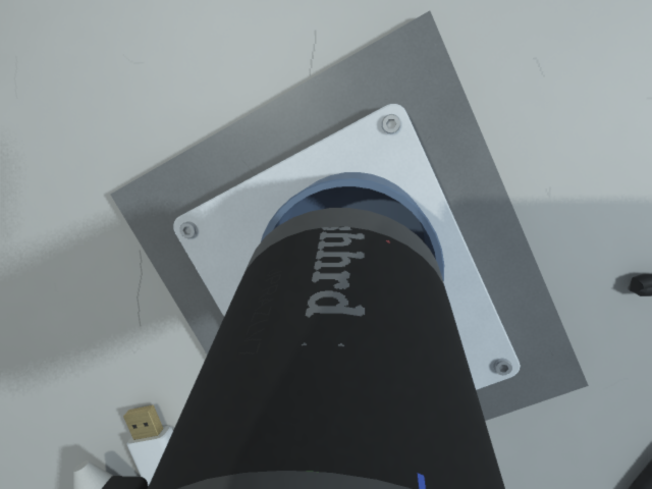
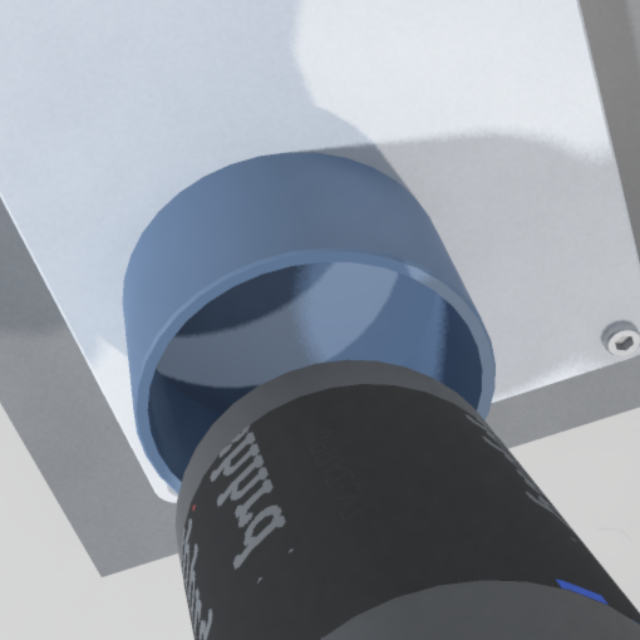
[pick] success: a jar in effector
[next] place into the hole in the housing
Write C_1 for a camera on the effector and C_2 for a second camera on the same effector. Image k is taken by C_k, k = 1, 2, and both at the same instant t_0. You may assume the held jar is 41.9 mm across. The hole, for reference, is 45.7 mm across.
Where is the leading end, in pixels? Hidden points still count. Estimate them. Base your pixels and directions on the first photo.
[342, 291]

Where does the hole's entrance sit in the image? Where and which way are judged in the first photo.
[348, 273]

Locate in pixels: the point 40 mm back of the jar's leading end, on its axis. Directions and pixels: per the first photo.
[329, 476]

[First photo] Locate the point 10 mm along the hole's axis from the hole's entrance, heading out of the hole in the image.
[345, 286]

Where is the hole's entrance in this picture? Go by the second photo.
[314, 401]

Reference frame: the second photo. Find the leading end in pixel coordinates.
[340, 511]

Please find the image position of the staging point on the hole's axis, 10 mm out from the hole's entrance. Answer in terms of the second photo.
[329, 451]

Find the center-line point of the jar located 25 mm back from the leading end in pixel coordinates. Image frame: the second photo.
[393, 624]

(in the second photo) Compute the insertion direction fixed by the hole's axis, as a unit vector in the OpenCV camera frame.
[-0.03, -0.50, 0.86]

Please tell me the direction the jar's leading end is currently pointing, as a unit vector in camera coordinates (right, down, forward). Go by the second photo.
[-0.02, -0.24, 0.97]

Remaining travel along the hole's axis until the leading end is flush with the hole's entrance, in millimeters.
18.8 mm

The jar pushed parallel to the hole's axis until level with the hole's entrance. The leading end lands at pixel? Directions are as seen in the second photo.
[312, 412]

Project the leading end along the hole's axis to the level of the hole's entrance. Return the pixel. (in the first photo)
[347, 266]

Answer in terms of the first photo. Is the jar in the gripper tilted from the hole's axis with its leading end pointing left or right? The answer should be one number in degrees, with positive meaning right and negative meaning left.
-4

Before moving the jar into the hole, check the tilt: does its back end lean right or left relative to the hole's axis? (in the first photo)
Right

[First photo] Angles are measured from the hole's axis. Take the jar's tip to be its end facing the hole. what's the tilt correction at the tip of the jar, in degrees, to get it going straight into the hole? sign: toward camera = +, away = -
-16°

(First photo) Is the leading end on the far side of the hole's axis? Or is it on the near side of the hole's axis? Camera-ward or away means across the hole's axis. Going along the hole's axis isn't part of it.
Near side

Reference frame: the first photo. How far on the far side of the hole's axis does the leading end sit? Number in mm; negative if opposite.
-2.0
